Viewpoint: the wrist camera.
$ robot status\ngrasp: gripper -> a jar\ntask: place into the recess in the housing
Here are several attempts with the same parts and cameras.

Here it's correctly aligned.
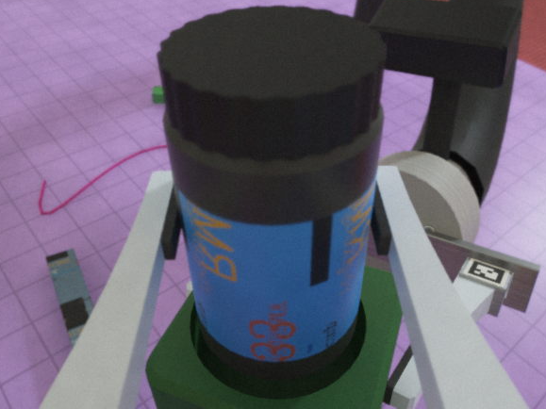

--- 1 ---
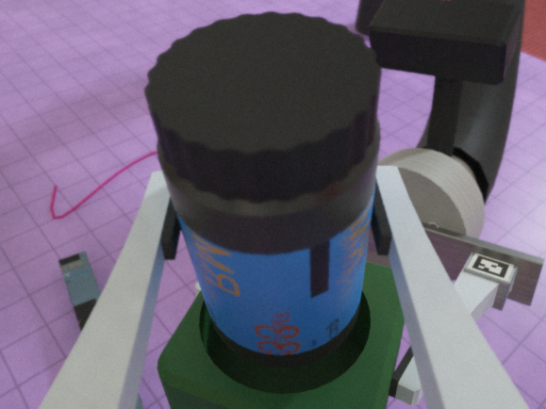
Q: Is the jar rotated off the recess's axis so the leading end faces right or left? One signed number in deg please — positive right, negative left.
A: 1

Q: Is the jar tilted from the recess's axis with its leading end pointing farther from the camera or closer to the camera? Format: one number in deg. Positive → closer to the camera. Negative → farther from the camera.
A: -9

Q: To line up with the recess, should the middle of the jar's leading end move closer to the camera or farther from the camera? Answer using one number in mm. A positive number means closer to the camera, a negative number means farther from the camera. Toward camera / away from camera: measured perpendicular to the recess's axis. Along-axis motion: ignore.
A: 3.3

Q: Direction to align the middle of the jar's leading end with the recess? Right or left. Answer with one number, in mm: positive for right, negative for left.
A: -0.2

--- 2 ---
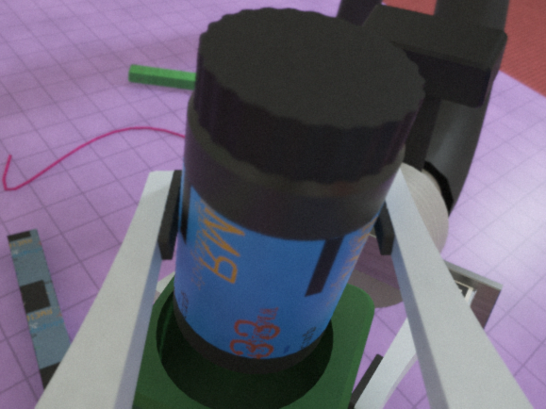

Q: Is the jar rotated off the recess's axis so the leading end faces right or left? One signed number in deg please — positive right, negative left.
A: -6

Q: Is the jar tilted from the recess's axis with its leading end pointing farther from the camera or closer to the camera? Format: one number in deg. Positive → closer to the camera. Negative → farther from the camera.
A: -2

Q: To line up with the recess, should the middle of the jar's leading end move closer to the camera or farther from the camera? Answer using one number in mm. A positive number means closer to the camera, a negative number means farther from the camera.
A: 5.5

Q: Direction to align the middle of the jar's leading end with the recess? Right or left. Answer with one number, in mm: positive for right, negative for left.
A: -0.9

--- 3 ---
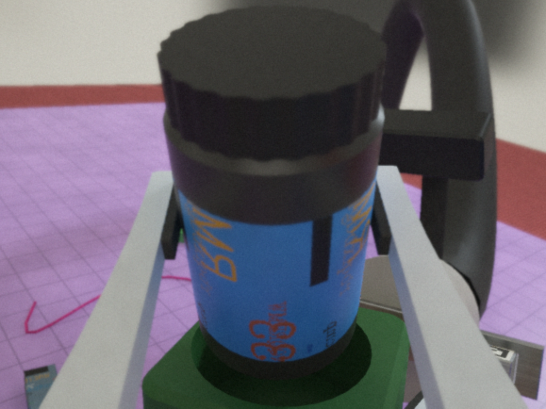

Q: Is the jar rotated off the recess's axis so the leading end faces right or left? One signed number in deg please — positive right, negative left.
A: 2

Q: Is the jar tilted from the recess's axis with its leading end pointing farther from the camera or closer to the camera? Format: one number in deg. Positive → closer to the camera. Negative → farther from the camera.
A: -21

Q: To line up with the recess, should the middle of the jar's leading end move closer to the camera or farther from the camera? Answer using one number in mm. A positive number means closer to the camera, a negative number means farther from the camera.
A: 3.9

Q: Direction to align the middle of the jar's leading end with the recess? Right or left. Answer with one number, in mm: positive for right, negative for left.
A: 1.2

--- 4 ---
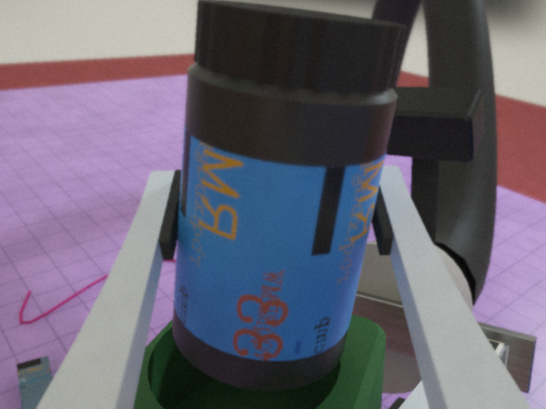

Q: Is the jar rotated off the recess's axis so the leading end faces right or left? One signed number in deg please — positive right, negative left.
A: -8

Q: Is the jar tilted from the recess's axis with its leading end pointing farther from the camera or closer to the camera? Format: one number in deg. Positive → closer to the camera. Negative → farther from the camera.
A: -1

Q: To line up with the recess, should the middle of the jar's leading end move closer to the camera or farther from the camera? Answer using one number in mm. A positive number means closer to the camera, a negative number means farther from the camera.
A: 0.5

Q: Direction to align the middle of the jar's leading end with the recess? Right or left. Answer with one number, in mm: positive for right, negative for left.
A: -3.9
